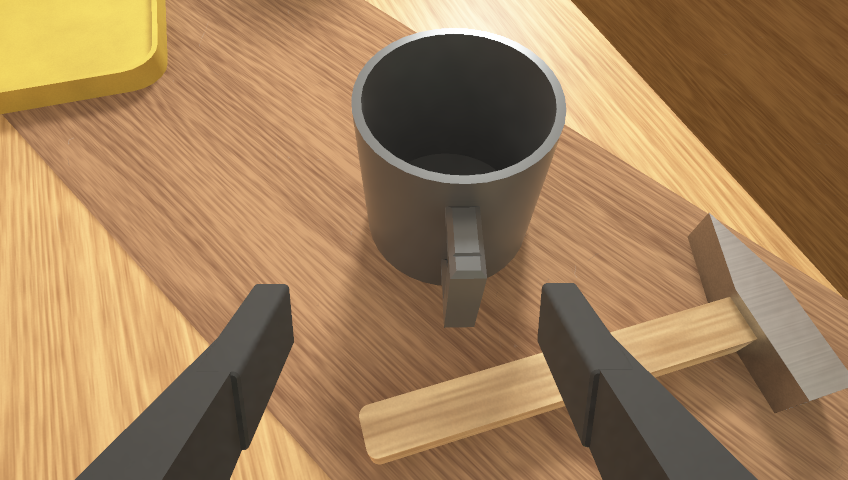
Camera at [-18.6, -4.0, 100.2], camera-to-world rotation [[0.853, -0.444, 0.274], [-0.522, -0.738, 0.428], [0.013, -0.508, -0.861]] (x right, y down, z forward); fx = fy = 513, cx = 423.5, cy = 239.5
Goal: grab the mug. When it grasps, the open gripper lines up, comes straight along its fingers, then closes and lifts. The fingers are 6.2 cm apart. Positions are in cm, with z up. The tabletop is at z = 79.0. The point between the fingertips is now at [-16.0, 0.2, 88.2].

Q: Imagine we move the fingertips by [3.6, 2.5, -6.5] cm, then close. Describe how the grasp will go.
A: It's held firmly, and lifts cleanly.
